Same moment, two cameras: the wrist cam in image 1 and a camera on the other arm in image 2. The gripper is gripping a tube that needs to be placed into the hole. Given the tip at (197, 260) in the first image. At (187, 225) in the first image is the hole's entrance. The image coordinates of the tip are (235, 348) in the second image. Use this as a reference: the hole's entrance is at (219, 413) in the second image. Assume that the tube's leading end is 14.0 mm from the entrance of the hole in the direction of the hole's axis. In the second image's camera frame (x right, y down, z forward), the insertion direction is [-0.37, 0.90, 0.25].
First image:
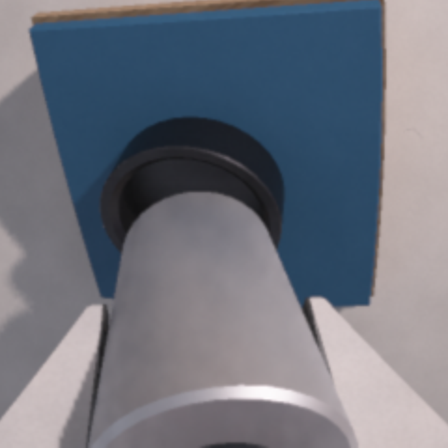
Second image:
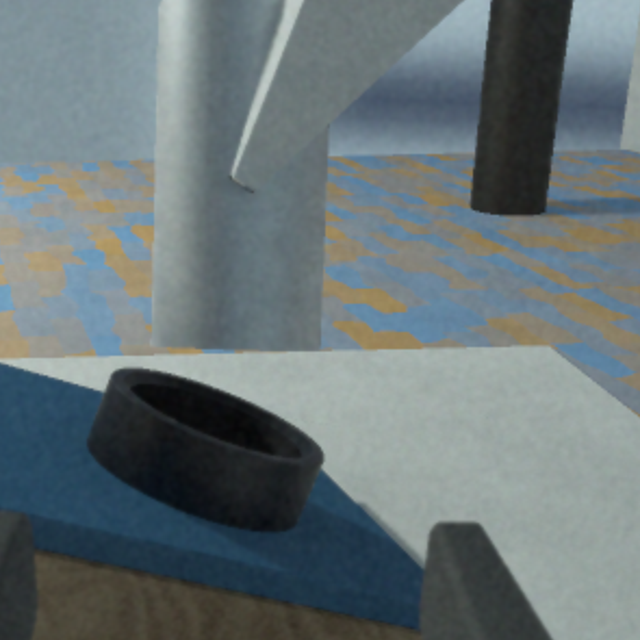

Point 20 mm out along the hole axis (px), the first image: (171, 275)
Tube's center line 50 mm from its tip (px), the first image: (212, 387)
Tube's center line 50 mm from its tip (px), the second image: (242, 117)
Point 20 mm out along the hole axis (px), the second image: (253, 330)
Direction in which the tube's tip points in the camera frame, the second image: [-0.03, 0.99, 0.12]
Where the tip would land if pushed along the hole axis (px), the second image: (213, 405)
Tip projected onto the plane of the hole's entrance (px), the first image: (207, 226)

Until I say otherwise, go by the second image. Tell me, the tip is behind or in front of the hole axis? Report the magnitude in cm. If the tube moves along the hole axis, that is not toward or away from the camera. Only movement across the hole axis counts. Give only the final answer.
Behind, 0.49 cm

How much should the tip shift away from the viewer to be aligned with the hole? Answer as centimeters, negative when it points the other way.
-0.49

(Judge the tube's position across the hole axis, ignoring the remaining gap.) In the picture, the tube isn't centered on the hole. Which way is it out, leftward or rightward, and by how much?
Leftward, 2.0 mm

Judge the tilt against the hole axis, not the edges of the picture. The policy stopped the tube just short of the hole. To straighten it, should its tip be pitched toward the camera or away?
Its tip should be pitched away from the camera.

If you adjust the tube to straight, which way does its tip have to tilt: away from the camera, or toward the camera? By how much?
Away from the camera, 8 degrees
